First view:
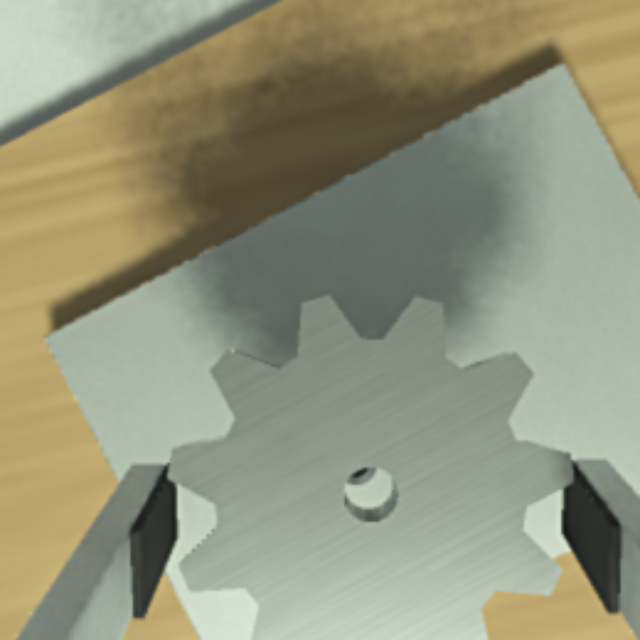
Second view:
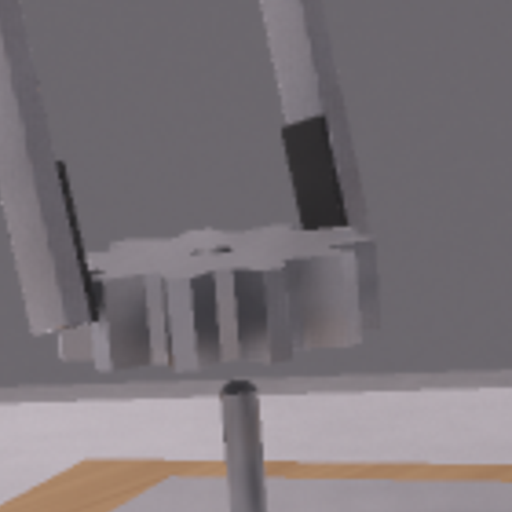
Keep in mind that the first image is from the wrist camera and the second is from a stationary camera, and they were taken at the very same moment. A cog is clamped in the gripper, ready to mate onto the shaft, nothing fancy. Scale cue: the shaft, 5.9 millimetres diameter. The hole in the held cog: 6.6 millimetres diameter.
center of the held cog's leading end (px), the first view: (368, 483)
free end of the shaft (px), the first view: (356, 464)
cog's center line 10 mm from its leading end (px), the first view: (370, 491)
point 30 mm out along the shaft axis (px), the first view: (360, 487)
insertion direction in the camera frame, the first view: [0.00, 0.06, 1.00]
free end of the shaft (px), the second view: (238, 382)
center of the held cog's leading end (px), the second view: (219, 339)
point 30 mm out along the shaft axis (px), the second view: (221, 185)
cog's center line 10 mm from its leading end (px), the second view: (213, 273)
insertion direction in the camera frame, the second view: [0.10, 0.96, 0.28]
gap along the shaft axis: 6.8 mm
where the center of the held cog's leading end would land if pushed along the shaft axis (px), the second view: (223, 382)
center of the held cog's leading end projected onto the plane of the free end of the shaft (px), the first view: (366, 478)
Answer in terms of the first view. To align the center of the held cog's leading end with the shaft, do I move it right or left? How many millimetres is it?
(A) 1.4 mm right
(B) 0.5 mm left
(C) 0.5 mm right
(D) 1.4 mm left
D
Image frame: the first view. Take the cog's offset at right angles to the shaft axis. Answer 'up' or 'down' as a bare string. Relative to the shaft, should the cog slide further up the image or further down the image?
up
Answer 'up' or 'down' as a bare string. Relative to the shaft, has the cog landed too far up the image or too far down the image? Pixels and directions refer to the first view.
down
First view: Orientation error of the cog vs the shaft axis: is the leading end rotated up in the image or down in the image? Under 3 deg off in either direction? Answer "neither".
neither
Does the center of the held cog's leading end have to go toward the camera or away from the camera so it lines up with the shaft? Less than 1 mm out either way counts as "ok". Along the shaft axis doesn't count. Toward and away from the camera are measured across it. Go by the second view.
ok
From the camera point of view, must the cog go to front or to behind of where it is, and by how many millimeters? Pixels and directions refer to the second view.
To front, 0.6 mm
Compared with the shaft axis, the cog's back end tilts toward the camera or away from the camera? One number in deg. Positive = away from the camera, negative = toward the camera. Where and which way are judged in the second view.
0
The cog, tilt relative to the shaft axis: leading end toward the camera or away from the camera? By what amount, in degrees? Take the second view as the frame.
0 deg
